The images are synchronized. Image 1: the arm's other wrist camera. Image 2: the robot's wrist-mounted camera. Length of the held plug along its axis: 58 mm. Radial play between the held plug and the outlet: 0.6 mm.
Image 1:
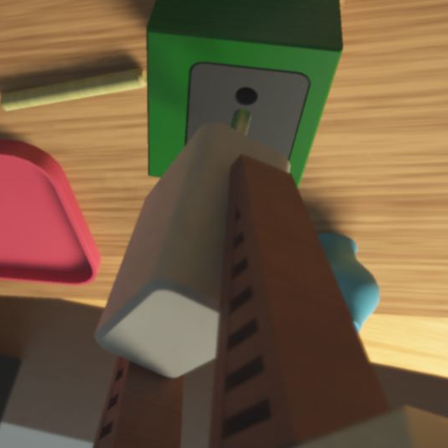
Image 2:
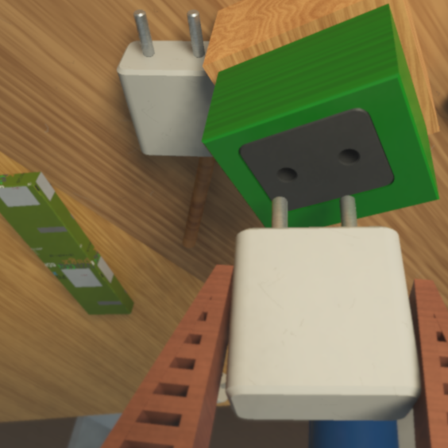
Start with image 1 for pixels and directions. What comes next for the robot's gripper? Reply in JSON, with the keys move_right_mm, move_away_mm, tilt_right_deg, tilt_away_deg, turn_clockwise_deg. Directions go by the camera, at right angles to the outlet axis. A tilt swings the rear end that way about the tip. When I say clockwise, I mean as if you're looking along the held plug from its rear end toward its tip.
{"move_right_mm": 4.0, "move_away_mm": 2.7, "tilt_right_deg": 5, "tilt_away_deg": -1, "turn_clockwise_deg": -23}

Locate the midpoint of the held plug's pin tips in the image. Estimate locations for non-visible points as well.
(224, 135)

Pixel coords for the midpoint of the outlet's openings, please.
(241, 122)

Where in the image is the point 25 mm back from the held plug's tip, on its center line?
(203, 209)

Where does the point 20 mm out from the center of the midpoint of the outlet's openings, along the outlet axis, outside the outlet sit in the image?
(235, 176)

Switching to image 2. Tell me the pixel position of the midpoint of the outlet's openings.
(317, 166)

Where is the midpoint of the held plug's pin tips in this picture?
(313, 199)

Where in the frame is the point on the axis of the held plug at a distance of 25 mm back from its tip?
(316, 276)

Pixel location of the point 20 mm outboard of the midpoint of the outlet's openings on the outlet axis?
(315, 219)

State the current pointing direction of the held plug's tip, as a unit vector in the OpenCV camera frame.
[0.02, -0.82, 0.57]

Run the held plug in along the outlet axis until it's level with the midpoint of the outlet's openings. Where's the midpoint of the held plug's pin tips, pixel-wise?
(313, 178)

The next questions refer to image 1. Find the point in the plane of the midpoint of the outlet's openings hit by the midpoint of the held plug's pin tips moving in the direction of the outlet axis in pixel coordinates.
(227, 113)
